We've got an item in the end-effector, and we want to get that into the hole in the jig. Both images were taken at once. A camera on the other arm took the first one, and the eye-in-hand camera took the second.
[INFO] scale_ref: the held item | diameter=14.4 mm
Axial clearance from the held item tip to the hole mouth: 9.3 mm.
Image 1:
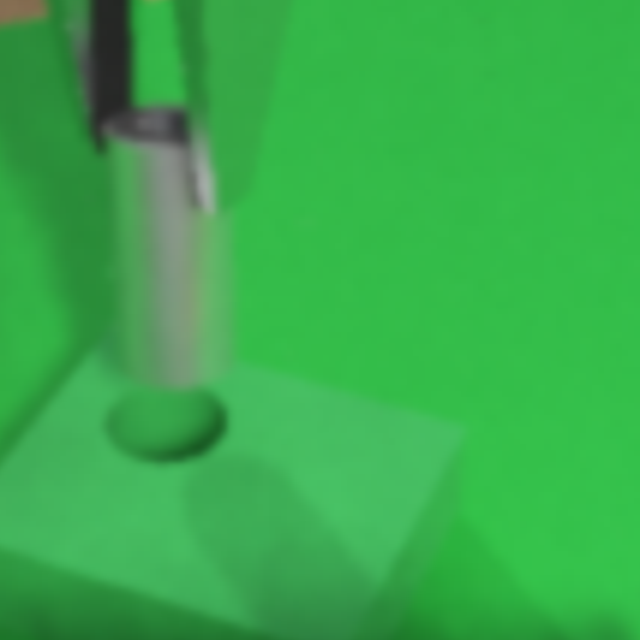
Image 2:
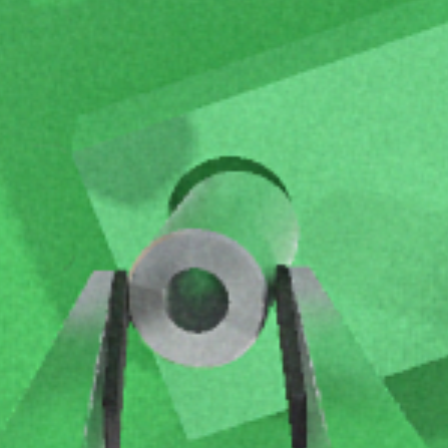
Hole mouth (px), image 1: [166, 421]
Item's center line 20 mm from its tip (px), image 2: [211, 274]
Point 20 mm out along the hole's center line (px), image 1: [161, 293]
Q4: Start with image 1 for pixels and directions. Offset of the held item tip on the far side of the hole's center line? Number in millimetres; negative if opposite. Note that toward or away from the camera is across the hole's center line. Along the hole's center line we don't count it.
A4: +0.6
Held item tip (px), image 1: [176, 360]
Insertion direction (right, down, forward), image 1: [-0.12, 0.66, 0.74]
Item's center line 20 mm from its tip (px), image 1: [171, 206]
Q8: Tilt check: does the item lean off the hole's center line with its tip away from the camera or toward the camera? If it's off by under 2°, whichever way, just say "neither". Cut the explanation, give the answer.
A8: Toward
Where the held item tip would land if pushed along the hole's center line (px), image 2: [234, 204]
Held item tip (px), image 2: [237, 232]
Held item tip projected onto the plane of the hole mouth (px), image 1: [179, 417]
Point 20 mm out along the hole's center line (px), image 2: [234, 280]
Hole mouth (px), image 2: [229, 216]
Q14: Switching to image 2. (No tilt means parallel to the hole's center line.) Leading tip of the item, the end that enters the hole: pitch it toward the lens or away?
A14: Toward the lens
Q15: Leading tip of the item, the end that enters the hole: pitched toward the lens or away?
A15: Away
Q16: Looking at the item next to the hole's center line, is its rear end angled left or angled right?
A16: Left
